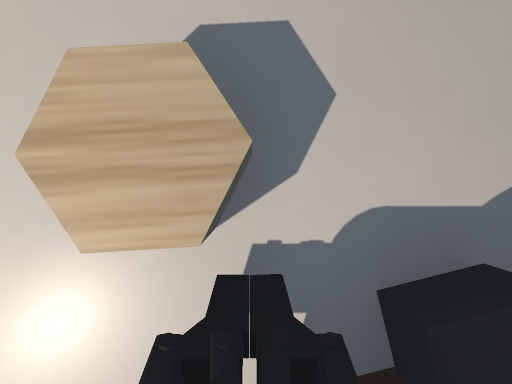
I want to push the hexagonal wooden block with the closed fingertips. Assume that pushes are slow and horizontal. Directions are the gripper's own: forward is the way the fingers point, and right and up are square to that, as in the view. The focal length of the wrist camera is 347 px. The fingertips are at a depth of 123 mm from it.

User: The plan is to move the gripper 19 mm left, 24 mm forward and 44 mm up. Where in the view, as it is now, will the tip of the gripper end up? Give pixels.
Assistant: (197, 146)

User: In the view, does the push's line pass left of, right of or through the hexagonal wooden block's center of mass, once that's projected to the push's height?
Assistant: Right of it

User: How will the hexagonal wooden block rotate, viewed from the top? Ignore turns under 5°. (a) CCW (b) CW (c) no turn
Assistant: a
